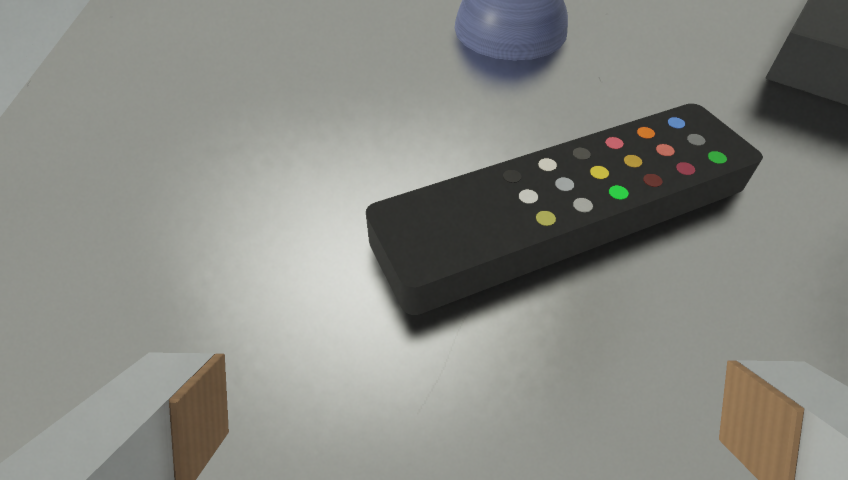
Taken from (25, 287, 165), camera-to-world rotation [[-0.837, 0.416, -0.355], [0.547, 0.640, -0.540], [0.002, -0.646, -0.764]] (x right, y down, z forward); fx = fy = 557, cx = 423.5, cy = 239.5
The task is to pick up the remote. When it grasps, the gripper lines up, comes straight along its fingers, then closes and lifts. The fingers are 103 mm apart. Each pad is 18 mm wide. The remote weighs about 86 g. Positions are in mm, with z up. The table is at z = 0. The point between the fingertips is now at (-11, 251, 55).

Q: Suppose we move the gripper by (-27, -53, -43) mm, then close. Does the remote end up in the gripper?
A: No
